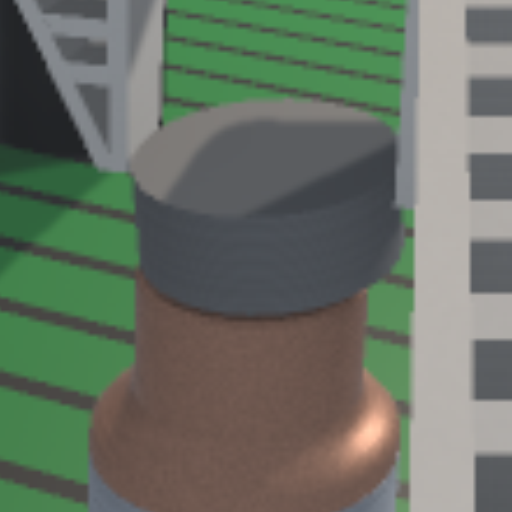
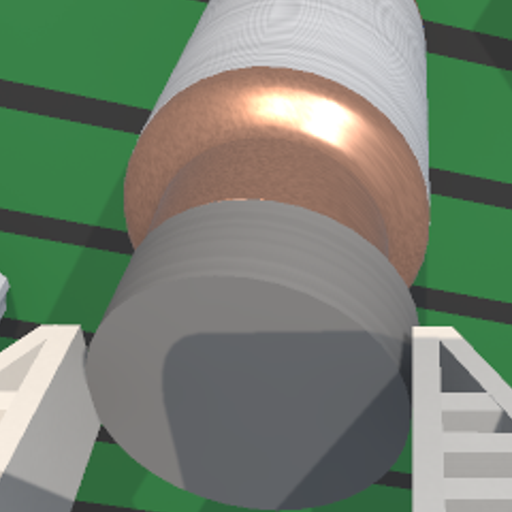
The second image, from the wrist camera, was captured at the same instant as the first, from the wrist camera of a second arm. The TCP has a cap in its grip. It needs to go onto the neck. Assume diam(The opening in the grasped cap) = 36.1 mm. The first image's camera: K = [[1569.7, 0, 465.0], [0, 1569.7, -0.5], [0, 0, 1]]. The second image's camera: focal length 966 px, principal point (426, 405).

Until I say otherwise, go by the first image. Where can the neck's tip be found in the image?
(254, 268)

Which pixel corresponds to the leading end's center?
(272, 246)

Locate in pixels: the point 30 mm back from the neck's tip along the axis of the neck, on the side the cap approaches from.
(262, 84)

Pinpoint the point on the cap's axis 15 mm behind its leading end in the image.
(267, 157)

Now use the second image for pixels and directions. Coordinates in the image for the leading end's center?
(272, 325)

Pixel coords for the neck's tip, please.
(257, 316)

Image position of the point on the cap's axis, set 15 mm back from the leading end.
(250, 402)

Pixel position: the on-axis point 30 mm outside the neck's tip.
(225, 464)

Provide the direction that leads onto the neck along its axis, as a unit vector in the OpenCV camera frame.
[-0.01, -0.64, 0.77]

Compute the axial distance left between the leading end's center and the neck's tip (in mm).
4 mm

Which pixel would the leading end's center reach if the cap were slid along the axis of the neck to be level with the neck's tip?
(275, 310)

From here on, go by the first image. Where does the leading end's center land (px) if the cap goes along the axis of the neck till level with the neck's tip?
(271, 267)

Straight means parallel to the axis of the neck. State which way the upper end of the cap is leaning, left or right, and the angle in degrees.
Left, 5 degrees

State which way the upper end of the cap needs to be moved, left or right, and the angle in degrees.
Right, 5 degrees

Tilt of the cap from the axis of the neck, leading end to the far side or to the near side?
Far side

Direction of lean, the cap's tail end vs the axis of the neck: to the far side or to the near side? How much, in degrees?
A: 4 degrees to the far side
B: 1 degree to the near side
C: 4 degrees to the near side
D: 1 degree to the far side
C

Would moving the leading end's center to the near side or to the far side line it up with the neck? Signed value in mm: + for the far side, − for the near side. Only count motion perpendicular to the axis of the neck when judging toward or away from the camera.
0

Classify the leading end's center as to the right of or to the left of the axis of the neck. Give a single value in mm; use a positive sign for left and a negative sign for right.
-3

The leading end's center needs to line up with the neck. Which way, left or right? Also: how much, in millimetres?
Left, 3 mm

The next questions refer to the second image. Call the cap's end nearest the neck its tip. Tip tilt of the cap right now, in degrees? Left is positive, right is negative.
-3°

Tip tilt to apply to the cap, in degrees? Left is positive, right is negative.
+3°
